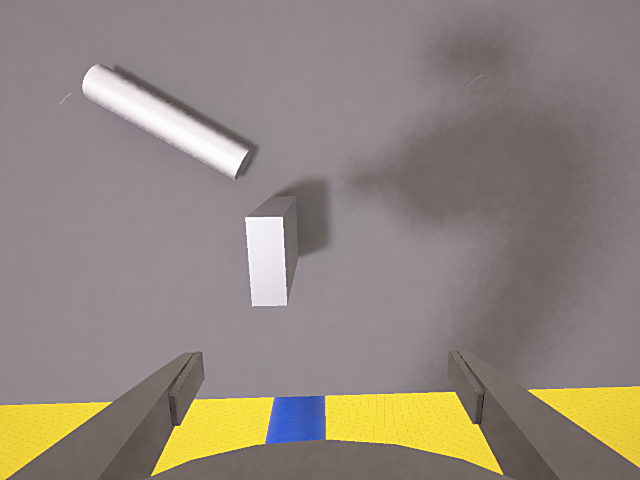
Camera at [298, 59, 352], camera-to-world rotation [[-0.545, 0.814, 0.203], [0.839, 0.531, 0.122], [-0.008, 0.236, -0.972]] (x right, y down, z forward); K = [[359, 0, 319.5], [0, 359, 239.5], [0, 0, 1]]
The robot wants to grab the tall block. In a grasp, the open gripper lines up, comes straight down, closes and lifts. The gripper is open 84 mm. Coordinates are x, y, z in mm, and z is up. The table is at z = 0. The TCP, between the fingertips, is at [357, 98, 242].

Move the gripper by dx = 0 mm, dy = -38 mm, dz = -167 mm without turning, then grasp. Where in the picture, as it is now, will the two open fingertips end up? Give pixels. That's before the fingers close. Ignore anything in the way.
[229, 218] and [337, 217]

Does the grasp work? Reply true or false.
true

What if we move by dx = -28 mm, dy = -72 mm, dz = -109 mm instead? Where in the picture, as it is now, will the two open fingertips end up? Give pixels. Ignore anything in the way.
[179, 167] and [318, 165]
